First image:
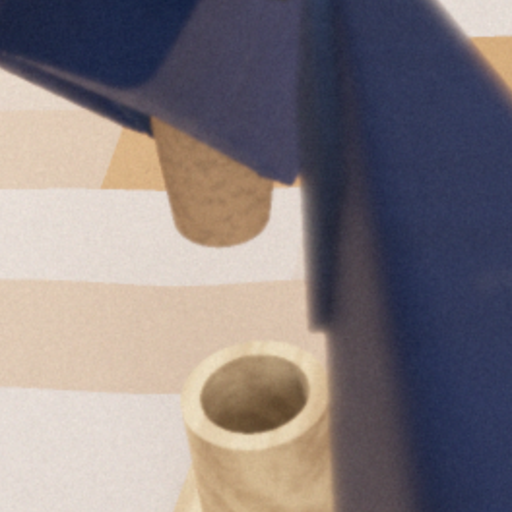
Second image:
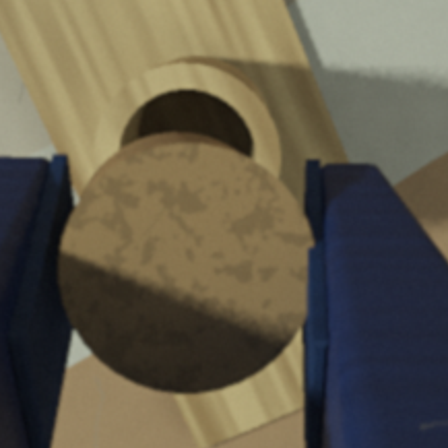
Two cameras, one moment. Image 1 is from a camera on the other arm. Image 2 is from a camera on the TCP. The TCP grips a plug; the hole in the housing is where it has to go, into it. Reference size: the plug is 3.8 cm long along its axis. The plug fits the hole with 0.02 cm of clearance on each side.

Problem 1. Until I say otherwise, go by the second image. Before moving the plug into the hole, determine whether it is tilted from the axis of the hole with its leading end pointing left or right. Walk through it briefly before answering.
Leading end at (170, 208)
30 mm back along its center line: (185, 255)
If it were straight, that would be at (153, 257)
The difference has a component of 31.8 px right
At about 10.77 px/mm, that's 31.8 / 10.77 = 3.0 mm
Its back end leans asin(3.0 / 30) = 6° that way, so its leading end points left
Final answer: Left
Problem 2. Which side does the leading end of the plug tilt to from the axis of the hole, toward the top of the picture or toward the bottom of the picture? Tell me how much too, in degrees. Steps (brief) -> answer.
Leading end at (170, 208)
30 mm back along its center line: (185, 255)
If it were straight, that would be at (153, 257)
The difference has a component of 1.2 px toward the top of the picture
At about 10.49 px/mm, that's 1.2 / 10.49 = 0.1 mm
Its back end leans asin(0.1 / 30) = 0° that way
Final answer: 0°
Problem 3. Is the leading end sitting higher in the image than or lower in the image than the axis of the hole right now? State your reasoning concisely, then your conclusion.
Leading end at (170, 208), hole at (187, 158)
Gap along the axis ≈ 45.2 mm
Pushed straight in, it lands at (186, 164)
Its miss has a component of 6.6 px toward the bottom of the picture
Scale that way ≈ 6.37 px/mm
Offset = 6.6 / 6.37 = 1.0 mm
Final answer: Lower
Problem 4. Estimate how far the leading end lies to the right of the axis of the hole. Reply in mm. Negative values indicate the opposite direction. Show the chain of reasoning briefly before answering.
Leading end at (170, 208), hole at (187, 158)
Gap along the axis ≈ 45.2 mm
Pushed straight in, it lands at (186, 164)
Its miss has a component of 1.4 px left
Scale that way ≈ 6.4 px/mm
Offset = 1.4 / 6.4 = 0.2 mm
Final answer: -0.2
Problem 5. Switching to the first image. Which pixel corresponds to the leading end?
(221, 214)
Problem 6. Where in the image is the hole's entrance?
(254, 393)
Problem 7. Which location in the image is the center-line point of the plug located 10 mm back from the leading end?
(219, 171)
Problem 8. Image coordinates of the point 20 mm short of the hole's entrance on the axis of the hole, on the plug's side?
(242, 317)
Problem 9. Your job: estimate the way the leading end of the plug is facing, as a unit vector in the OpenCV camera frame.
[0.01, 0.78, 0.62]
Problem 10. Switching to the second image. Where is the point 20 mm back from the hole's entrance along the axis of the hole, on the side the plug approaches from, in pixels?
(182, 173)
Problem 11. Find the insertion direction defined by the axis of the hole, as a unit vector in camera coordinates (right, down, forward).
[-0.08, -0.24, 0.97]
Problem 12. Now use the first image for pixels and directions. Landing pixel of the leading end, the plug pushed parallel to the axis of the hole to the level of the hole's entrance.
(250, 396)
